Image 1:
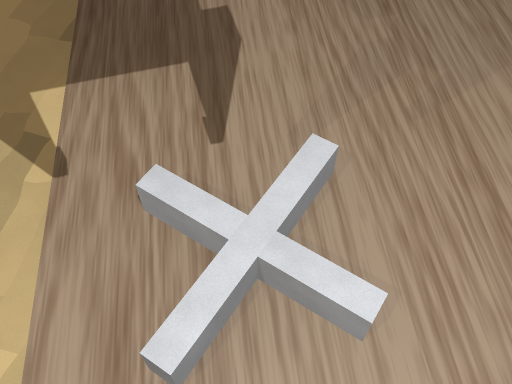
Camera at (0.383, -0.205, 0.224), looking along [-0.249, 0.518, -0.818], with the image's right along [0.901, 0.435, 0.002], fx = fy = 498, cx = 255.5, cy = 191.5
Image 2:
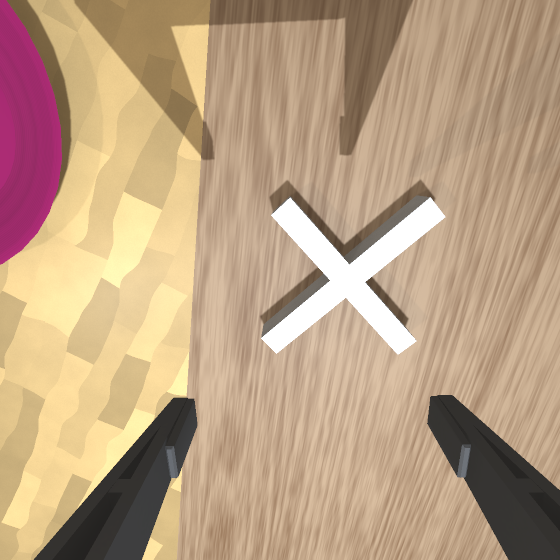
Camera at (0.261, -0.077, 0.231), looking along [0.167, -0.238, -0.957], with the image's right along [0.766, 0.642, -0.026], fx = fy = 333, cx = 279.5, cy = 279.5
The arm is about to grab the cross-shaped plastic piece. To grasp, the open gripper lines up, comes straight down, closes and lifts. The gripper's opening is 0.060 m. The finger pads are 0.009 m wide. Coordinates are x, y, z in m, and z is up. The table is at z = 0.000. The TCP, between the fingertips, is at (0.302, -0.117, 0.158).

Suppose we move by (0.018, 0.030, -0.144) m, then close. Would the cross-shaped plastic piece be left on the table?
Yes
